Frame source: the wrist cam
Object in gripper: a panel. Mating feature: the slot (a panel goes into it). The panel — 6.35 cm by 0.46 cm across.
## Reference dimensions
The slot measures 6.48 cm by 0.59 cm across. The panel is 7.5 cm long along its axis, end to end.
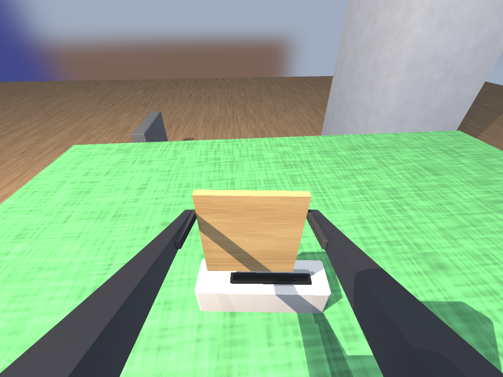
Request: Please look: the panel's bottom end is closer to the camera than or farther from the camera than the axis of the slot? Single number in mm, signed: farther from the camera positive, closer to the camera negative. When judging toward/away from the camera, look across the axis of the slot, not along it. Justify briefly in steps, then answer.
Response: Leading end at [250, 268], slot at [270, 277]
Gap along the axis ≈ 26.4 mm
Pushed straight in, it lands at [250, 287]
Its miss has a component of 10.7 px closer to the camera
Scale that way ≈ 1.12 px/mm
Offset = 10.7 / 1.12 = 9.6 mm
=> -9.6

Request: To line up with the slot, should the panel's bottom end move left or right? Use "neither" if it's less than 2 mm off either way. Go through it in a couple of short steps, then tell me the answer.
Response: Leading end at [250, 268], slot at [270, 277]
Gap along the axis ≈ 26.4 mm
Pushed straight in, it lands at [250, 287]
Its miss has a component of 19.7 px left
Scale that way ≈ 1.19 px/mm
Offset = 19.7 / 1.19 = 16.6 mm
=> Right

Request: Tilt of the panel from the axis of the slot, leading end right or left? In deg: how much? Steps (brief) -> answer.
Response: Leading end at [250, 268]
50 mm back along its center line: [251, 223]
If it were straight, that would be at [249, 221]
The difference has a component of 1.5 px right
At about 1.63 px/mm, that's 1.5 / 1.63 = 0.9 mm
Its top leans asin(0.9 / 50) = 1° that way, so its leading end points left
=> 1° left

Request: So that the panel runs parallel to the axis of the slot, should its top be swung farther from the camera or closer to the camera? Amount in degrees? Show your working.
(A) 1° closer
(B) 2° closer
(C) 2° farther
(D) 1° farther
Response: If it were straight, the panel would be seen about 33° from end-on
It's seen about 31° from end-on
Its top leans 33 - 31 = 2° closer to the camera, so its leading end points farther from the camera
=> C

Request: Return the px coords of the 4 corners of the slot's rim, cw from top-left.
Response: [232, 274], [307, 275], [309, 281], [232, 280]

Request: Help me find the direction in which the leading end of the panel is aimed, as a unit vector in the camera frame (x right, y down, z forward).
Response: [-0.02, 0.78, 0.63]

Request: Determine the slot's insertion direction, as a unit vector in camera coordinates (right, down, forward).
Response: [0.00, 0.80, 0.60]

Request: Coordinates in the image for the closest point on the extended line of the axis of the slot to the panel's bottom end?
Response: [272, 259]
